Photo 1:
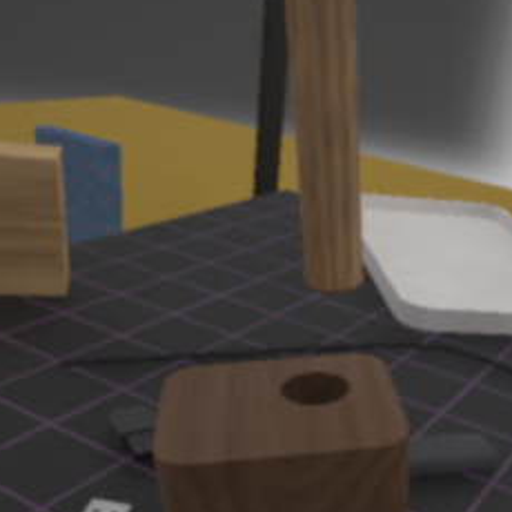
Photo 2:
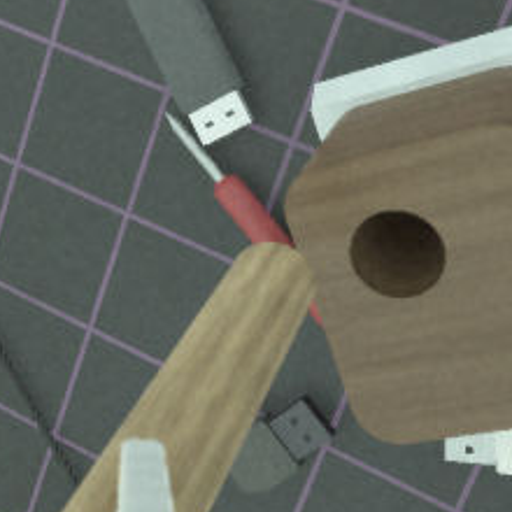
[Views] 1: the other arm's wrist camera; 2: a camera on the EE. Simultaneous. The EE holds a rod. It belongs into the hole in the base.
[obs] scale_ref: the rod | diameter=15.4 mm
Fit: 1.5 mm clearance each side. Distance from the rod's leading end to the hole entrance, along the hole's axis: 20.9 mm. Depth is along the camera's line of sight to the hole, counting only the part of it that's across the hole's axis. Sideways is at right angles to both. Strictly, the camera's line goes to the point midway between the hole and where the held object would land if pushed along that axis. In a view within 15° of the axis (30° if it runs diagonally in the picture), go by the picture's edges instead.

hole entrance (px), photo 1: (315, 388)
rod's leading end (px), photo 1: (335, 286)
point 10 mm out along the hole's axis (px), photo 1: (313, 353)
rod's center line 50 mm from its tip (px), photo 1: (324, 83)
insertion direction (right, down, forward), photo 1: [0.03, 0.85, 0.52]
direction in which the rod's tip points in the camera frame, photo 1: [0.05, 0.85, 0.52]
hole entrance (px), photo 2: (397, 254)
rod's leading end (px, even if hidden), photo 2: (275, 277)
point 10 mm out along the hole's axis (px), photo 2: (389, 274)
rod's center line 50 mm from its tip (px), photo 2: (192, 419)
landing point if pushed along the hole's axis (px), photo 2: (300, 236)
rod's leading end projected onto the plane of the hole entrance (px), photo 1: (337, 357)
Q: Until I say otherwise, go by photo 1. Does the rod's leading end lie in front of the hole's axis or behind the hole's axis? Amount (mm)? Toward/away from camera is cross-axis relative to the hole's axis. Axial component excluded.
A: behind, 17.7 mm
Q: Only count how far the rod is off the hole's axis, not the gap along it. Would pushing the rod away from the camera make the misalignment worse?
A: Yes
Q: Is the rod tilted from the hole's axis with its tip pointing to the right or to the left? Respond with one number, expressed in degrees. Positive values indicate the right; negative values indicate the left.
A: 1
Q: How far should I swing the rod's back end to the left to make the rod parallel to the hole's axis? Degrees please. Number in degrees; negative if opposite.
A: -1
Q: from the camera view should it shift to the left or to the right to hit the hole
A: to the left
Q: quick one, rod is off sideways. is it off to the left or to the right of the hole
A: to the right
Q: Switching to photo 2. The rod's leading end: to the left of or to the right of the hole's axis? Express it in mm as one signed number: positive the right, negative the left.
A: -18.1
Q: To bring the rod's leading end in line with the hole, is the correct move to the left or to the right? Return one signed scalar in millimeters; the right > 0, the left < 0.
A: 18.1
